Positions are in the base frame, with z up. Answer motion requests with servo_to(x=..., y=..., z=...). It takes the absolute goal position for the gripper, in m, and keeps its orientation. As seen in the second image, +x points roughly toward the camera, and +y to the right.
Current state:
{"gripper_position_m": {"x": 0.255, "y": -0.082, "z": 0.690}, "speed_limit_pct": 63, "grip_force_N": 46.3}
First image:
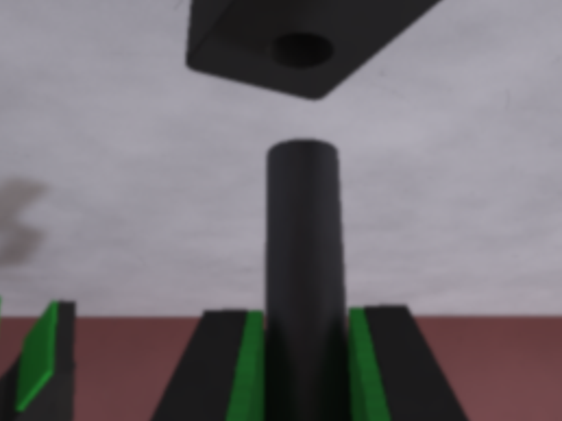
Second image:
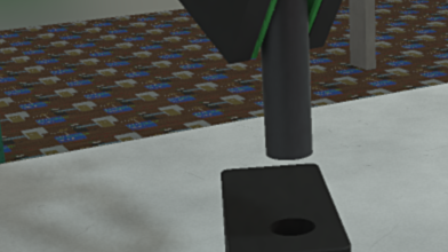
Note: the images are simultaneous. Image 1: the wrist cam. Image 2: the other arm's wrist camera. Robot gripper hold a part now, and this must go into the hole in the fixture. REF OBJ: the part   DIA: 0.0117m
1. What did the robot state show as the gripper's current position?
{"x": 0.255, "y": -0.082, "z": 0.690}
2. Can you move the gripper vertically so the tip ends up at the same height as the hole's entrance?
servo_to(x=0.255, y=-0.082, z=0.670)
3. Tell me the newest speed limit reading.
63%
